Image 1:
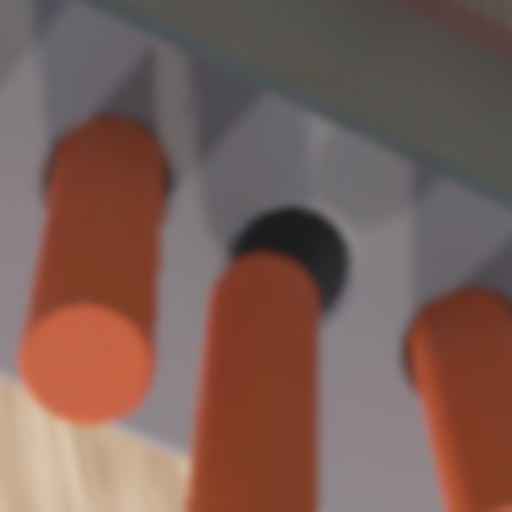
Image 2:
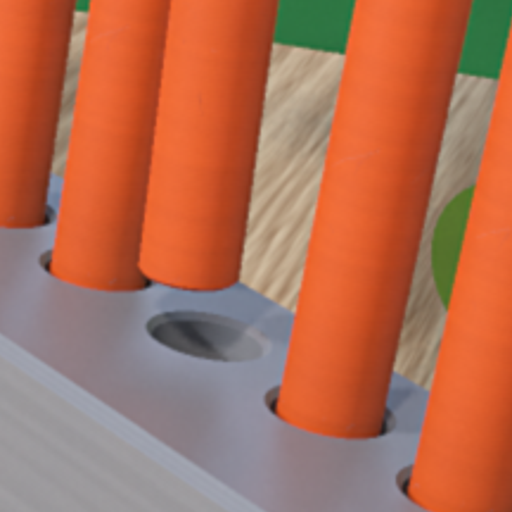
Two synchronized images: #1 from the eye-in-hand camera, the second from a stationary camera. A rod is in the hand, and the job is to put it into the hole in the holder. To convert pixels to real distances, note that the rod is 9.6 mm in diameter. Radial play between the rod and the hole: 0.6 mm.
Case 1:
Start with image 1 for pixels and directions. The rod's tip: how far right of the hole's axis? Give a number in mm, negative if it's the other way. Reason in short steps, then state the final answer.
Tip at [263, 306], hole at [290, 268]
Gap along the axis ≈ 5.7 mm
Pushed straight in, it lands at [262, 283]
Its miss has a component of 29.8 px left
Scale that way ≈ 11.39 px/mm
Offset = 29.8 / 11.39 = 2.6 mm
Answer: -2.6
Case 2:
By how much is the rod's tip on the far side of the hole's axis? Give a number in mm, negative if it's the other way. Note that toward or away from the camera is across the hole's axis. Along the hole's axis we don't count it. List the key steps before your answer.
Image 1: tip at [263, 306], hole at [290, 268]
Image 2: tip at [189, 275], hole at [208, 335]
Let g be the gap along the axis, d the offset away from image 1's camera, and s the offset to the right in image 1
s ≈ -2.6 mm
In image 1 it looks 2.9 mm out along the axis: 0.32 g + 0.95 d + 0.02 s = 2.9
In image 2 it looks 5.2 mm out along the axis: 0.93 g - 0.35 d - 0.1 s = 5.2
Solving: g = 5.8 mm, d = 1.2 mm
Answer: +1.2
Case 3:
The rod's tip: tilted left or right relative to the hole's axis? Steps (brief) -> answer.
Tip at [263, 306]
30 mm back along its center line: [255, 447]
If it were straight, that would be at [272, 445]
The difference has a component of 17.0 px left
At about 13.43 px/mm, that's 17.0 / 13.43 = 1.3 mm
Its back end leans asin(1.3 / 30) = 2° that way, so its tip points right
Answer: Right
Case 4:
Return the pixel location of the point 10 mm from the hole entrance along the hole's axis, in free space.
[294, 307]
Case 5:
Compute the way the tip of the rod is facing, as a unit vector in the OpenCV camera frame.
[0.04, -0.52, 0.85]
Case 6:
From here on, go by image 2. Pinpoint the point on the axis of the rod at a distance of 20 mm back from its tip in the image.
[216, 67]
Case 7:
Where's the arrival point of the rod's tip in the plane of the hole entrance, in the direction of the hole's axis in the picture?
[179, 331]
